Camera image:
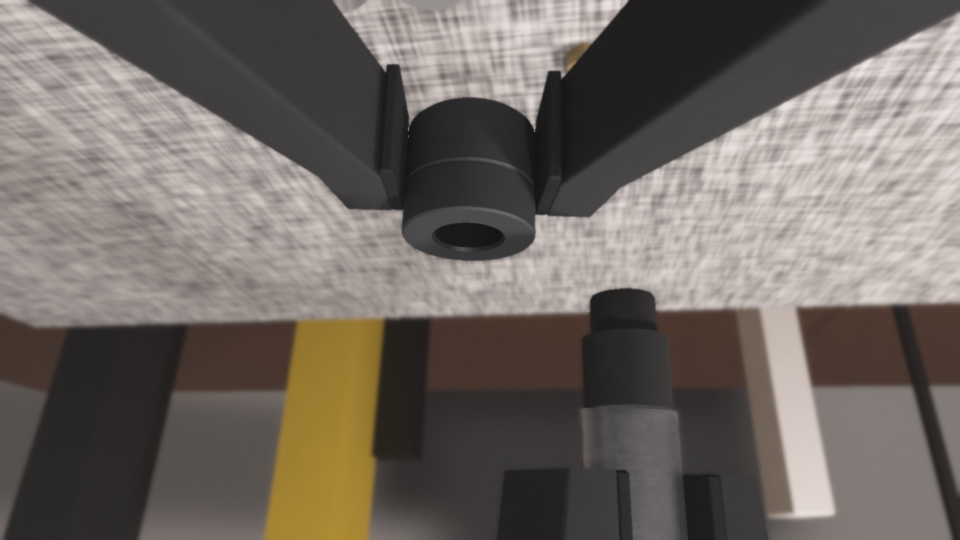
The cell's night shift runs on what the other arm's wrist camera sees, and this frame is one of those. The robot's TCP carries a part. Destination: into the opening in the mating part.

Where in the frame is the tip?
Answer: (621, 297)
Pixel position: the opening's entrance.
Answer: (468, 237)
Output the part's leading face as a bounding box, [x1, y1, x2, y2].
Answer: [590, 288, 653, 306]
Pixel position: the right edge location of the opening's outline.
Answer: (501, 237)
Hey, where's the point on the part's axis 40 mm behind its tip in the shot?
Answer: (634, 521)
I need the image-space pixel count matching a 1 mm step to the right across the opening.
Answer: 5.1
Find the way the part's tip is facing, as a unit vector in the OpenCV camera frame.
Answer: [0.03, -0.94, 0.34]
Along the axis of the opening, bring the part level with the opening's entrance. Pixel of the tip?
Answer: (618, 246)
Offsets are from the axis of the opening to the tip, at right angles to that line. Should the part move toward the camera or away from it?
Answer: toward
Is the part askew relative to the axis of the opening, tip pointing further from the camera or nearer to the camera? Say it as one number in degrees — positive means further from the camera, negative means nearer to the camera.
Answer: 0
